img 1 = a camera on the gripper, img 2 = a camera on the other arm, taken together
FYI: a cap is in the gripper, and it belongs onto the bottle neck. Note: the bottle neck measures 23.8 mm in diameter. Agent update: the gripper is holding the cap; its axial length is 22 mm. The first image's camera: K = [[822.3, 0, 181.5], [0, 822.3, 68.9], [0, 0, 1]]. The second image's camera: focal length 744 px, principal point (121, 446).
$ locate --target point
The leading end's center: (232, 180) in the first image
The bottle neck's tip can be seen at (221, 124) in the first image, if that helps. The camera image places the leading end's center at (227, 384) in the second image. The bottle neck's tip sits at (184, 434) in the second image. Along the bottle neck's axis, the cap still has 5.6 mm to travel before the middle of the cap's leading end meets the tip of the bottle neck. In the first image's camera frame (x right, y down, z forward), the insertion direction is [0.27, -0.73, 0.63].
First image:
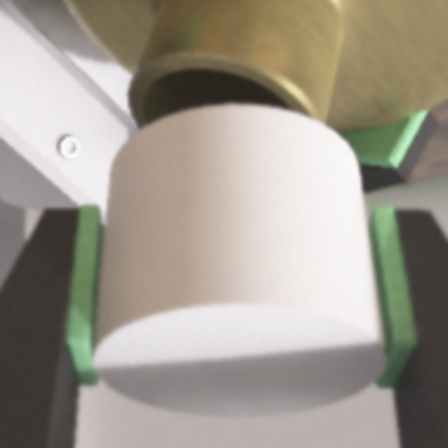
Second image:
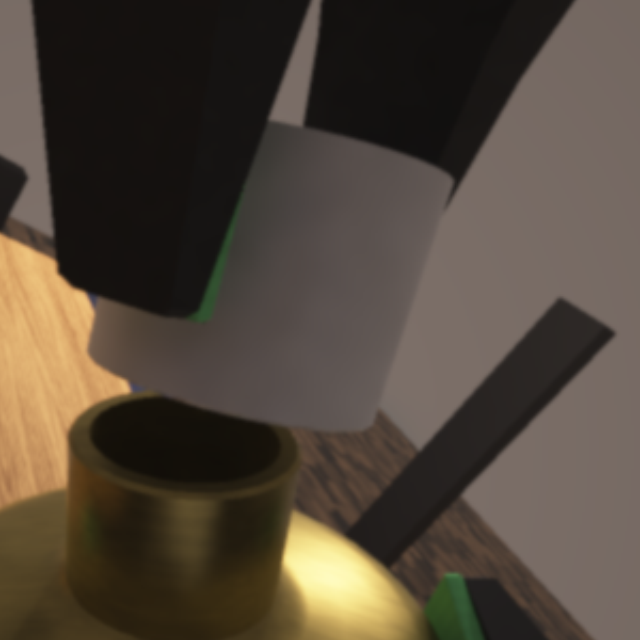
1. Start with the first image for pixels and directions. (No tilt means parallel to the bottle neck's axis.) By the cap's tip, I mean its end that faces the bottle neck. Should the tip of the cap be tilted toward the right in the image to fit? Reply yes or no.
yes
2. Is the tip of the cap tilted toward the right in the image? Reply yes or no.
no
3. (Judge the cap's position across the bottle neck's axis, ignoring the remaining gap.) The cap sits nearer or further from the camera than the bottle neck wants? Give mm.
Further, 2.2 mm.
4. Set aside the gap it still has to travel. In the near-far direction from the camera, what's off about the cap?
It's too far from the camera.
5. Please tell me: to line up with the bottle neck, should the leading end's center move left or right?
left
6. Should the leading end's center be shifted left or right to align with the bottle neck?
left
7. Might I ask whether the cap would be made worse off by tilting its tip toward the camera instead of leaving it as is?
No
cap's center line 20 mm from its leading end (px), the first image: (237, 348)
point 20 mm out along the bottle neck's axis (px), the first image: (175, 273)
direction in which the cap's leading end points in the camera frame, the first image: [0.01, -0.76, 0.66]
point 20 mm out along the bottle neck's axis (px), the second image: (204, 235)
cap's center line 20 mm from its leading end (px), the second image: (283, 174)
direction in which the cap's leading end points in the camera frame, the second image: [-0.22, 0.93, 0.28]
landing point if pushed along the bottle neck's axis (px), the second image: (220, 434)
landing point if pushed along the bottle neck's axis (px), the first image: (243, 142)
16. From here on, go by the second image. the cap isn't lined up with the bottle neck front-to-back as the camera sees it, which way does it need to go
forward, toward the camera
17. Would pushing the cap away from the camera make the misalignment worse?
Yes
